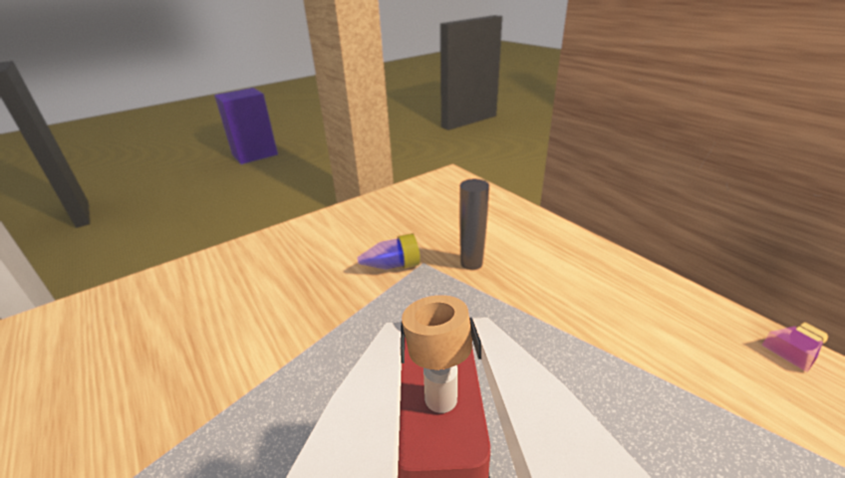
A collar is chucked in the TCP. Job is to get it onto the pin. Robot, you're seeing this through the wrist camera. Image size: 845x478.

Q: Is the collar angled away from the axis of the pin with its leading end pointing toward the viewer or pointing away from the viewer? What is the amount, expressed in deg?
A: Toward, 9 degrees
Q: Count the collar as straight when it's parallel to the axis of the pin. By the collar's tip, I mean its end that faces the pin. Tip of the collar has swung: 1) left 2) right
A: 2
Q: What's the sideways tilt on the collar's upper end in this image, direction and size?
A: Left, 7°
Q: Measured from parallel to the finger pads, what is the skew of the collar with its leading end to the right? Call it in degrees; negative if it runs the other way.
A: +6
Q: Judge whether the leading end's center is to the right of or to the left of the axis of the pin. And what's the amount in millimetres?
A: Right, 0.1 mm
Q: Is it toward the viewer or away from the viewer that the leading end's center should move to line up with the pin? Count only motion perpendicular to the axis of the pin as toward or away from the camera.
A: Away
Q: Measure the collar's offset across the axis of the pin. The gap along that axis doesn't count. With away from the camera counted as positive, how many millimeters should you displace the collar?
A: 1.5 mm
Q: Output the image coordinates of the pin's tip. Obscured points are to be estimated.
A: [440, 365]
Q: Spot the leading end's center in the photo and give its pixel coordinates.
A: [440, 347]
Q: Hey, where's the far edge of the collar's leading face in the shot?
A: [440, 327]
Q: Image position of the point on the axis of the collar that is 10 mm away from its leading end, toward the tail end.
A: [436, 323]
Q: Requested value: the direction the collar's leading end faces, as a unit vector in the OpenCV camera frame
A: [0.16, 0.90, 0.41]
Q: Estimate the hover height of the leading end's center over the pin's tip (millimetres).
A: 11.1 mm
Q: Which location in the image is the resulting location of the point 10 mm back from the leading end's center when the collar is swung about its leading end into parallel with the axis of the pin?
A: [440, 326]
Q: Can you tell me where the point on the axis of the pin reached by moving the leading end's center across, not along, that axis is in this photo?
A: [440, 344]
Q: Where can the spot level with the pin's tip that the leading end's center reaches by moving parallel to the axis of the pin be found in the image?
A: [440, 369]
